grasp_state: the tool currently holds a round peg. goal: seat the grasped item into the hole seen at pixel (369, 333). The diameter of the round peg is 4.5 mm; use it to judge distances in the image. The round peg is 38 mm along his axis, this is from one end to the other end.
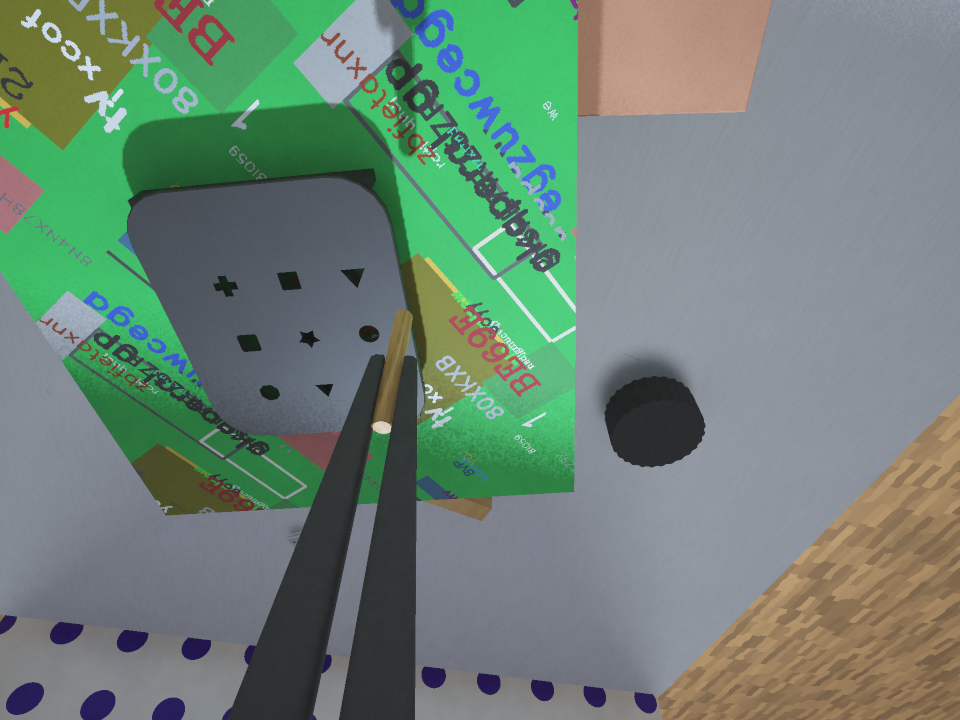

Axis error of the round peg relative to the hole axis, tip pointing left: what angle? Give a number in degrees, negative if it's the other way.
+1

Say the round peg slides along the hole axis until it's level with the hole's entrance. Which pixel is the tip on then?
[409, 290]

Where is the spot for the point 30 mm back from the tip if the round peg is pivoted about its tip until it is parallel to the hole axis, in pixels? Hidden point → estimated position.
[387, 390]

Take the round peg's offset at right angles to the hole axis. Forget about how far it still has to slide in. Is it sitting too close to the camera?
Yes

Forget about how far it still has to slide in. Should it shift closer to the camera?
No

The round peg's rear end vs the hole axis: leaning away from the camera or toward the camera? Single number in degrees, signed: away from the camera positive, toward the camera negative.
+6

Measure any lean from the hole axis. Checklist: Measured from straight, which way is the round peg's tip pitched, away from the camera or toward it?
The tip is pitched 6° toward the camera.

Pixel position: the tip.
[404, 315]

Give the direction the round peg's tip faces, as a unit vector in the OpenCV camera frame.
[0.02, -0.67, 0.74]

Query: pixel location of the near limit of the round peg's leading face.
[406, 309]
